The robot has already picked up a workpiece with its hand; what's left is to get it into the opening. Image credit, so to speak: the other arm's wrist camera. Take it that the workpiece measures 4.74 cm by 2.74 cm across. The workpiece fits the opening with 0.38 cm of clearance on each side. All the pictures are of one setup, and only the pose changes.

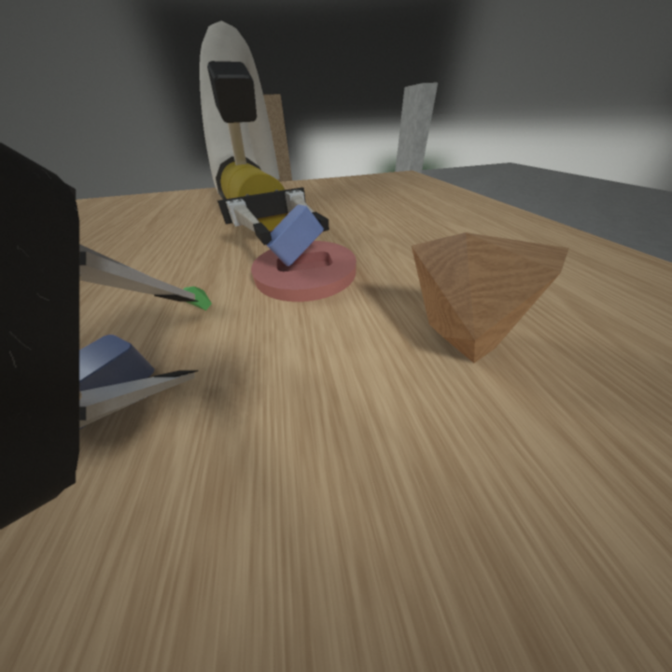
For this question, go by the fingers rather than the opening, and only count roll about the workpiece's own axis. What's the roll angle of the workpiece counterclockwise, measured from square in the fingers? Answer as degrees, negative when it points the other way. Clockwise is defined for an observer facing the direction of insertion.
-3
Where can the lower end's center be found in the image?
(302, 245)

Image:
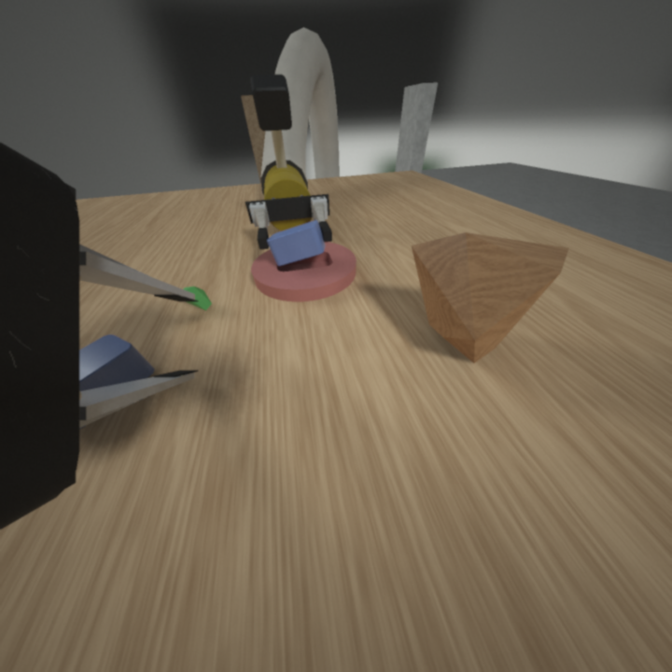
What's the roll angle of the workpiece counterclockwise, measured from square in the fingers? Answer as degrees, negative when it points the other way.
-14
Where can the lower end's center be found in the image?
(302, 255)

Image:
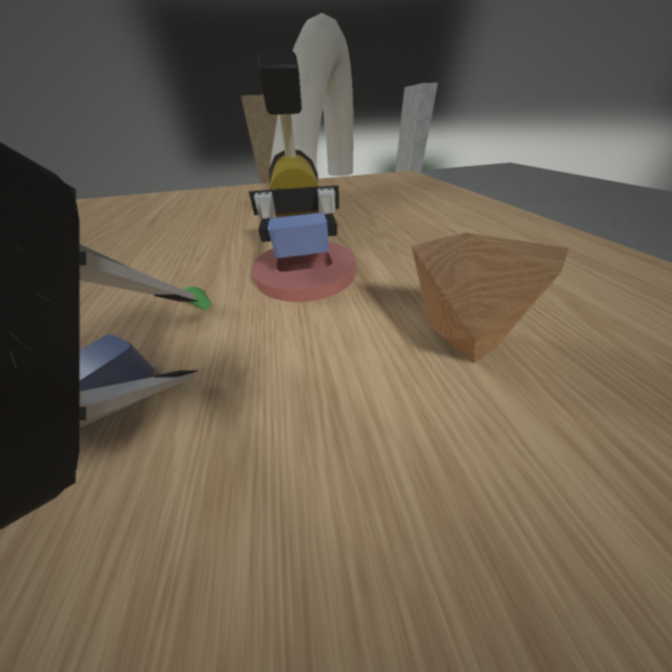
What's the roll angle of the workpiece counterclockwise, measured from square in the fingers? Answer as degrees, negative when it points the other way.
0
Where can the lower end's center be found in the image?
(301, 249)
